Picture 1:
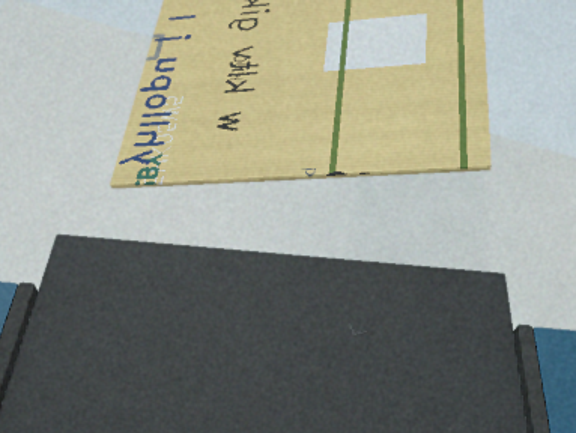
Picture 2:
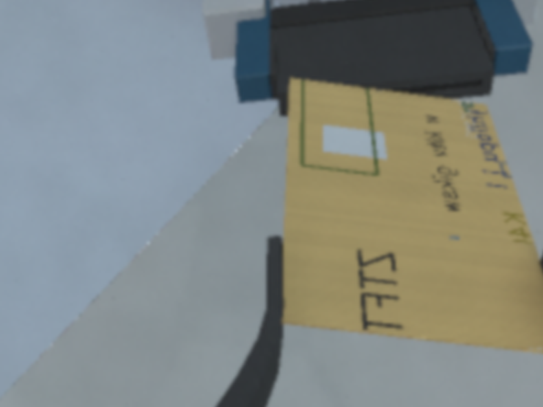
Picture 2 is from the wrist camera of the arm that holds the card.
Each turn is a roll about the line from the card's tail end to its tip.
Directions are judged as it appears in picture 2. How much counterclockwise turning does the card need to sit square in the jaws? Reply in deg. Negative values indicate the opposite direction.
+7

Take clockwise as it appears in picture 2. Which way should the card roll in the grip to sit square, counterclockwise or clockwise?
Counterclockwise

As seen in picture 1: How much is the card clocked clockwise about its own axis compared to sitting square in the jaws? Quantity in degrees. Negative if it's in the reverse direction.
-7

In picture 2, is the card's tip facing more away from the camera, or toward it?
Away

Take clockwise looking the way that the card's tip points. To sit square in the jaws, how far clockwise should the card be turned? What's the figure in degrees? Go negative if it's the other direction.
-7
